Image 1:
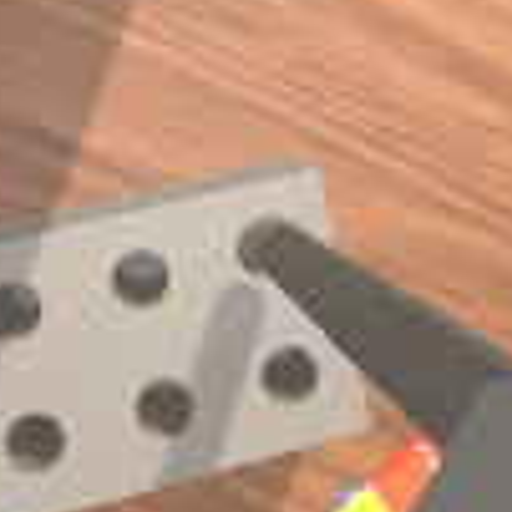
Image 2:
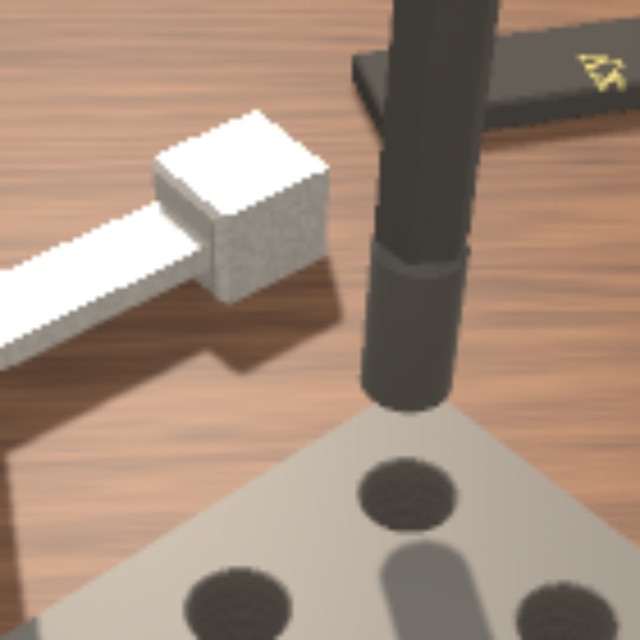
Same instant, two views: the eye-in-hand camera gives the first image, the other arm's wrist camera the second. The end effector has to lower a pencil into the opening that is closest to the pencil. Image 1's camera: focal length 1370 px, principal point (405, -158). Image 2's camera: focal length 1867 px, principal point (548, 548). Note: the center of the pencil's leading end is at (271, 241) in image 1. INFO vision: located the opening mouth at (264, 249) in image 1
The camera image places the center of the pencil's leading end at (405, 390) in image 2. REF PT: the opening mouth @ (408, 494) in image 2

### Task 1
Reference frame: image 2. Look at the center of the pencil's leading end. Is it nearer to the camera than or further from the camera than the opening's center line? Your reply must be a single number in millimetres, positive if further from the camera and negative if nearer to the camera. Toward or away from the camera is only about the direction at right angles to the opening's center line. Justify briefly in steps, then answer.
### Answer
Leading end at (405, 390), opening at (408, 494)
Gap along the axis ≈ 9.7 mm
Pushed straight in, it lands at (399, 477)
Its miss has a component of 16.3 px further from the camera
Scale that way ≈ 9.2 px/mm
Offset = 16.3 / 9.2 = 1.8 mm
Answer: 1.8
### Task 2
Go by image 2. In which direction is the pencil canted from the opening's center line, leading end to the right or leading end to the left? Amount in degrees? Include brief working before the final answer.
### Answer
Leading end at (405, 390)
30 mm back along its center line: (442, 48)
If it were straight, that would be at (424, 54)
The difference has a component of 17.1 px to the right
At about 15.62 px/mm, that's 17.1 / 15.62 = 1.1 mm
Its tail end leans asin(1.1 / 30) = 2° that way, so its leading end points to the left
Answer: Left, 2°
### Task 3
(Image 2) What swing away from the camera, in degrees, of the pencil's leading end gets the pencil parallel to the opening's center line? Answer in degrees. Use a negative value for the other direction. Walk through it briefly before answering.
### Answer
If it were straight, the pencil would be seen about 46° from end-on
It's seen about 47° from end-on
Its tail end leans 47 - 46 = 1° further from the camera, so its leading end points nearer to the camera
Answer: 1
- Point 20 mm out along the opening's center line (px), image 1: (274, 265)
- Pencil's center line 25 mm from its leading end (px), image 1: (296, 260)
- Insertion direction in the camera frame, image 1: [-0.16, 0.19, 0.97]
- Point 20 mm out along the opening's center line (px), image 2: (420, 305)
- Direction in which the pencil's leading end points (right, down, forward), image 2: [-0.14, 0.67, 0.73]
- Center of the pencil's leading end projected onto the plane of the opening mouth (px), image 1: (267, 235)
